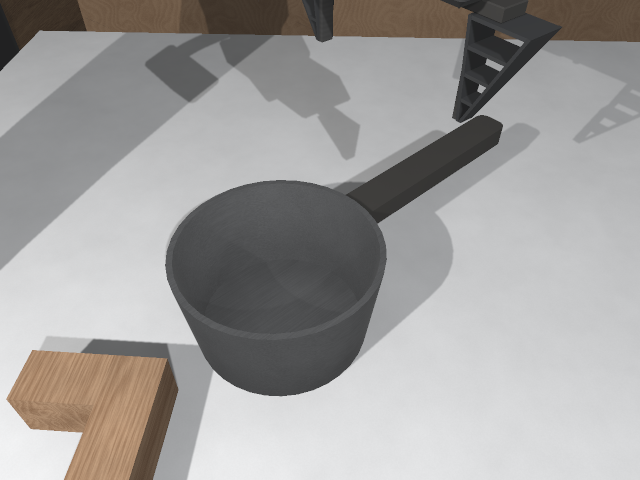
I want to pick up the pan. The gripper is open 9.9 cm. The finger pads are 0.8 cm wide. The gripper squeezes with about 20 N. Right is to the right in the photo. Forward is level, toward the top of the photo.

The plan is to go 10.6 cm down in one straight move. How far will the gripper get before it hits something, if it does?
All the way
